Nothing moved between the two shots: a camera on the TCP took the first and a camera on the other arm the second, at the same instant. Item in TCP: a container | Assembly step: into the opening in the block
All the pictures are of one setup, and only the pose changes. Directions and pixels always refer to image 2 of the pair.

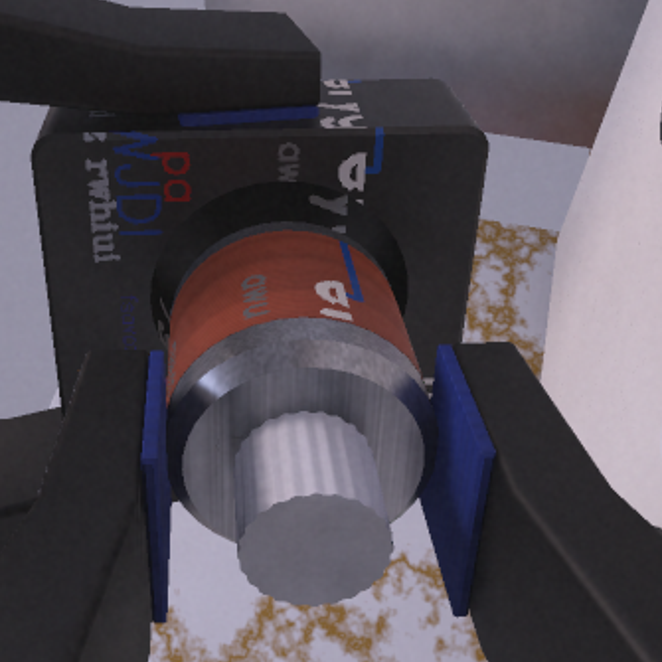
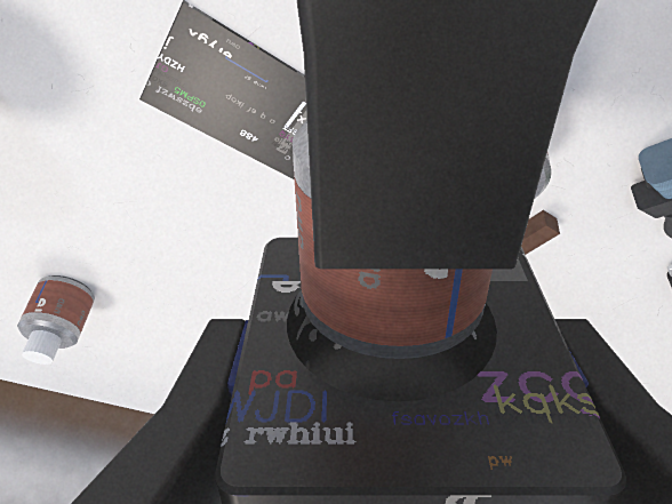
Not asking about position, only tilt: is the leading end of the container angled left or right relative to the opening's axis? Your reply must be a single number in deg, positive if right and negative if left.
0
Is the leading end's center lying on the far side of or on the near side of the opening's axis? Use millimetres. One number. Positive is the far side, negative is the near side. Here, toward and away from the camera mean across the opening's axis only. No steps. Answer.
0.0
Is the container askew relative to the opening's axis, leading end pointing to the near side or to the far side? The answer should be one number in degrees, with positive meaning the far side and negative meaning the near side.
0
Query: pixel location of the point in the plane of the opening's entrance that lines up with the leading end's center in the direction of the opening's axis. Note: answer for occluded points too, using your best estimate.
[390, 319]

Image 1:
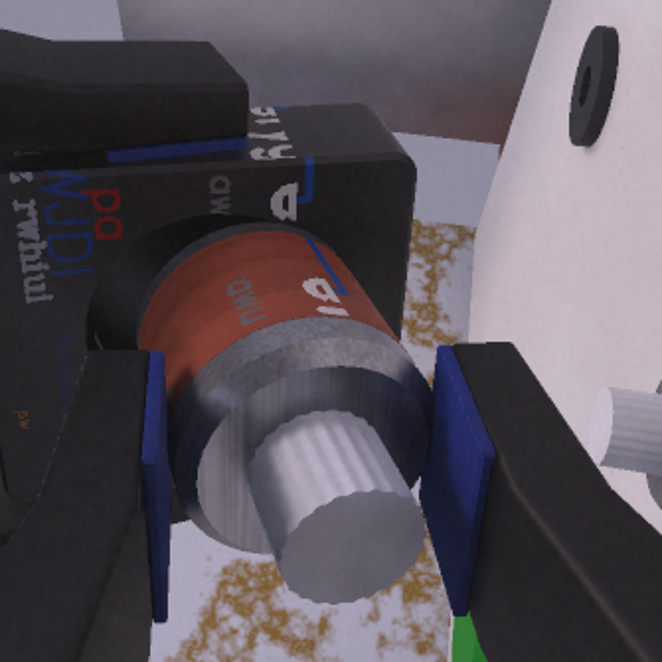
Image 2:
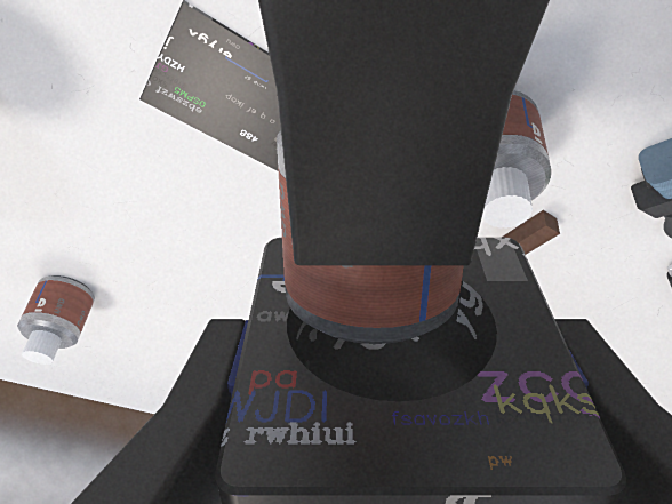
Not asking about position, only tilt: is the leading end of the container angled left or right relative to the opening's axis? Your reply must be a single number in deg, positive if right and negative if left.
0
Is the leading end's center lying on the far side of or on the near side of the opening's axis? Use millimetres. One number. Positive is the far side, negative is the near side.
+3.3
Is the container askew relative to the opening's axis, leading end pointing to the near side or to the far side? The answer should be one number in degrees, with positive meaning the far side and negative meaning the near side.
-7
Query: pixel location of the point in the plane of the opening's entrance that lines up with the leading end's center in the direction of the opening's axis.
[371, 305]

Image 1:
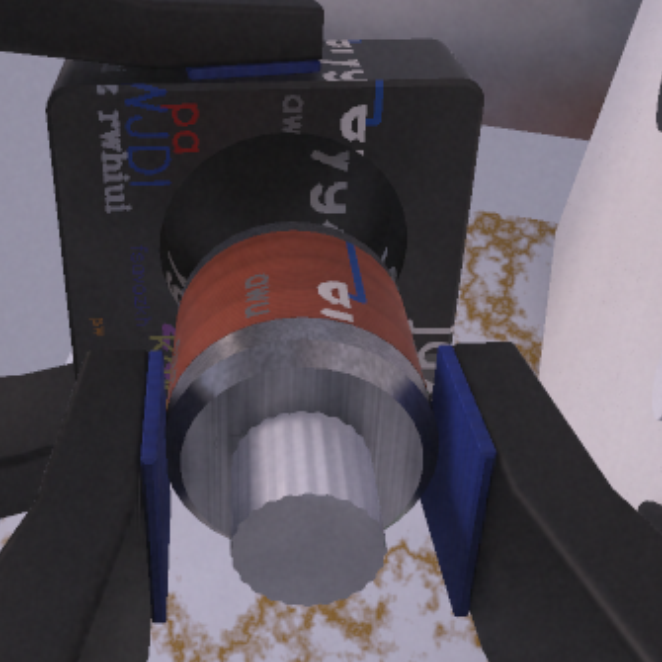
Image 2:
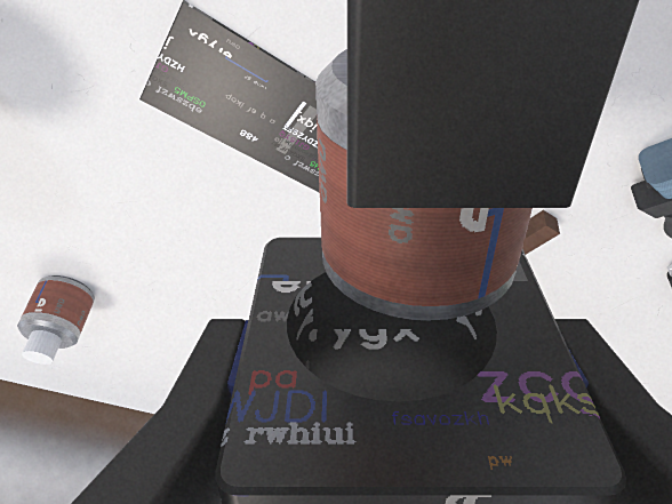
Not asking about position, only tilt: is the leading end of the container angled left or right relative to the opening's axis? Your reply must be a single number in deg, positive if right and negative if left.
0
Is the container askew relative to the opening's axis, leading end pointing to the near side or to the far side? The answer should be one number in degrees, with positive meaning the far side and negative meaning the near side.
+2
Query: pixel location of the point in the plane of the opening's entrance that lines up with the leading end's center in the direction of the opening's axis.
[411, 319]

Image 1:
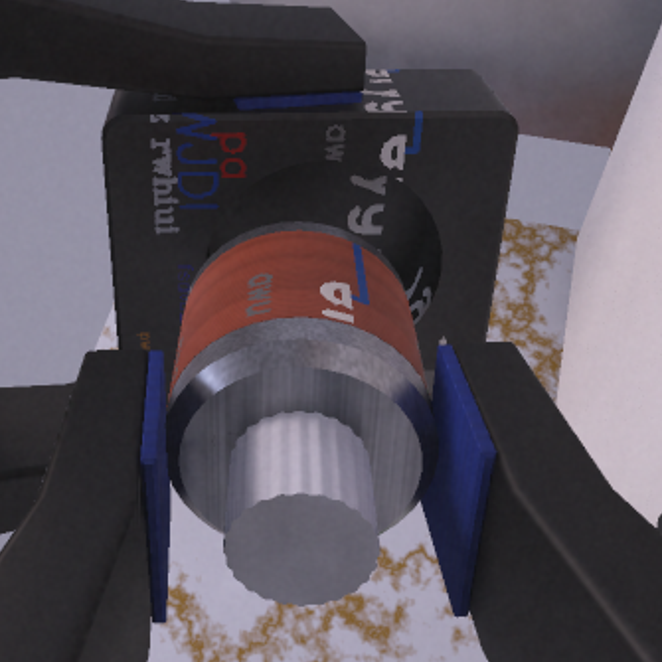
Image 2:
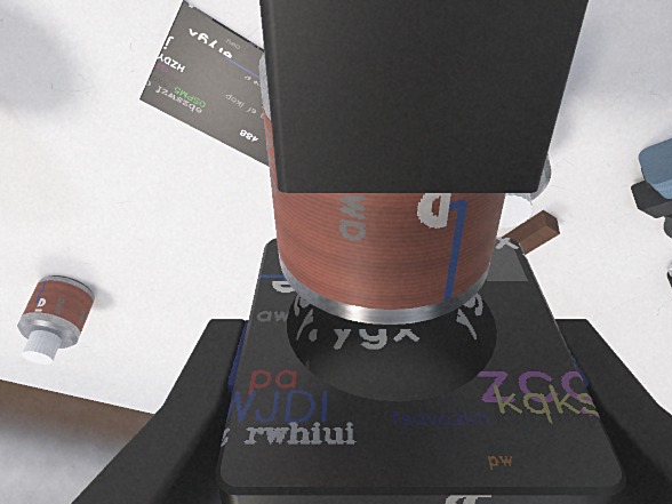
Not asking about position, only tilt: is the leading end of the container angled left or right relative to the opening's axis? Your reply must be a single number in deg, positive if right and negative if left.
0
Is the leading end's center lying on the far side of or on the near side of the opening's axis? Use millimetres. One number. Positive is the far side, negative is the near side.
-5.4
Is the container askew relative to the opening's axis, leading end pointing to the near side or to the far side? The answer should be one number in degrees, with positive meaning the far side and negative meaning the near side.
+3
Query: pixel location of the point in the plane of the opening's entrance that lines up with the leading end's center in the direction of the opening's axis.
[378, 341]
